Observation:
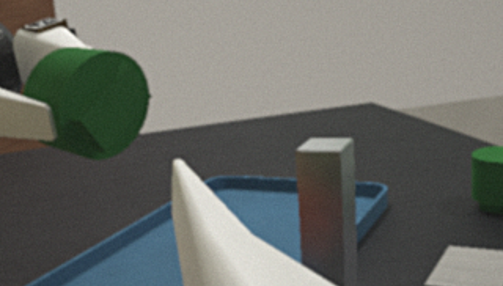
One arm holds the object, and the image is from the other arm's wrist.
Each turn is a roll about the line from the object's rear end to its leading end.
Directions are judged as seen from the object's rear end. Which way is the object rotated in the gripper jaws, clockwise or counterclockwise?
clockwise
